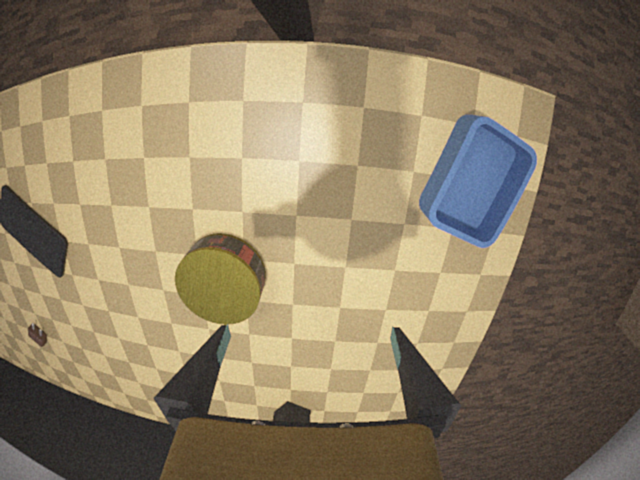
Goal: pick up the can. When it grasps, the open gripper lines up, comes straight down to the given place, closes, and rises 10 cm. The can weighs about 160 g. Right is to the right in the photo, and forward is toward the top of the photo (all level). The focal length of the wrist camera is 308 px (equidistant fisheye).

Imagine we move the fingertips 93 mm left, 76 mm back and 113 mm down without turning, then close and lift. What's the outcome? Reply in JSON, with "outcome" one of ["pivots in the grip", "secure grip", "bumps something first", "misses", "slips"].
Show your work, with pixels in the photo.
Open fingertips: [186, 307] and [269, 311]
Their height above the table: 19 mm
Way in: clear.
The fingers overlap it by 16 mm from their tips.
They meet a corner or a slope.
That's too steep for friction to hold.
Answer: {"outcome": "slips"}

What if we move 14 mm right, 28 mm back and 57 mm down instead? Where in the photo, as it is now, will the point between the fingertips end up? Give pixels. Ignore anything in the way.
[331, 310]

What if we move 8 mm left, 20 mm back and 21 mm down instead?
[299, 334]

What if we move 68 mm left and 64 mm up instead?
[153, 414]

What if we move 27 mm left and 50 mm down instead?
[273, 283]

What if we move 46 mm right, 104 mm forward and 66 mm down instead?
[385, 128]

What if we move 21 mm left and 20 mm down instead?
[276, 310]

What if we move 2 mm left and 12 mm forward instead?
[304, 317]

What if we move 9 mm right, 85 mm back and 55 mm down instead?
[324, 361]
